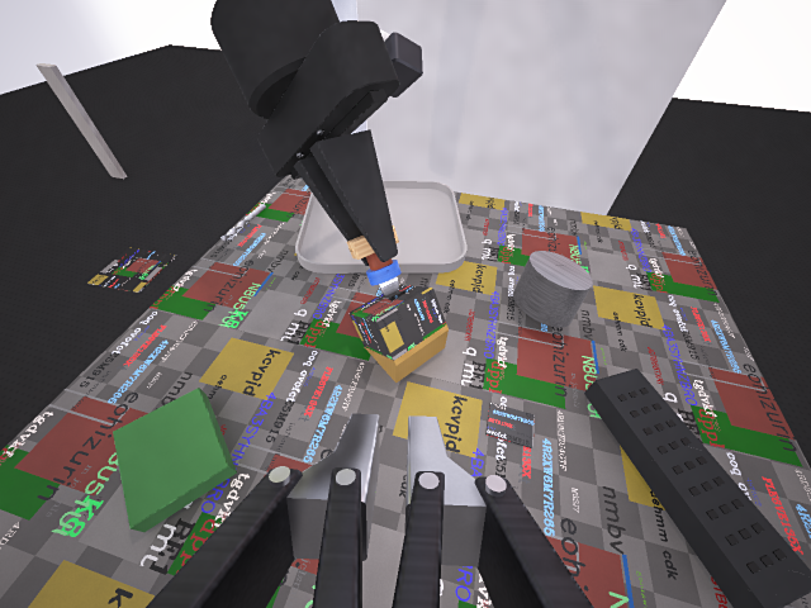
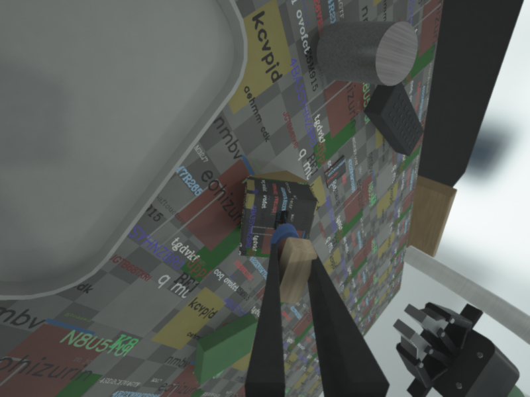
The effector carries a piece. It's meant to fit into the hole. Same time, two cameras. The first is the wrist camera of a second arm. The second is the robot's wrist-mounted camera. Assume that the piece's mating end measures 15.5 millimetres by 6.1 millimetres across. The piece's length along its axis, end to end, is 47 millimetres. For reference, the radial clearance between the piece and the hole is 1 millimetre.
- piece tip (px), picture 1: (390, 292)
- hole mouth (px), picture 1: (398, 295)
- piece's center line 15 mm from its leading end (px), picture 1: (384, 274)
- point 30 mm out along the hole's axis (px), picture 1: (383, 259)
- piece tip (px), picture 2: (279, 230)
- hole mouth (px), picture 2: (280, 221)
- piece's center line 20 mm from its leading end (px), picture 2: (285, 247)
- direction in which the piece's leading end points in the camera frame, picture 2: [-0.14, -0.43, 0.89]
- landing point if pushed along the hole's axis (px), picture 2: (279, 226)
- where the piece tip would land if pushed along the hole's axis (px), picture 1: (393, 297)

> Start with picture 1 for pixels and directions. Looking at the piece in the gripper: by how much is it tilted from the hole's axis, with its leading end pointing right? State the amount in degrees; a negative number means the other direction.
-3

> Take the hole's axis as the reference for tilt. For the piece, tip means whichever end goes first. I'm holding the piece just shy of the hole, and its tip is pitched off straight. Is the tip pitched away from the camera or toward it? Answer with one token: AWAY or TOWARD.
AWAY

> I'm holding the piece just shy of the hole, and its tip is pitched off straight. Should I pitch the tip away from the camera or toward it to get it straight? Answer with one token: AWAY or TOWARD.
TOWARD

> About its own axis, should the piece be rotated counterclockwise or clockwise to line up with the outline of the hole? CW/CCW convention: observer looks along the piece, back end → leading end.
counterclockwise

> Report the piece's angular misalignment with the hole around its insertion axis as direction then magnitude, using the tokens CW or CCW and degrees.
CW 6

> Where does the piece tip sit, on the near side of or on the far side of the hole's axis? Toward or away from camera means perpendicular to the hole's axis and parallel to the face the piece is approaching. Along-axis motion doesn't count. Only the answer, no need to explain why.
near side

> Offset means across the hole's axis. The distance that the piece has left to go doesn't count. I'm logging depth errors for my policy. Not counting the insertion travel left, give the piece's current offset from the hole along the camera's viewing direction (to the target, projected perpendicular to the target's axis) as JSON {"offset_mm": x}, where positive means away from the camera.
{"offset_mm": -1.7}
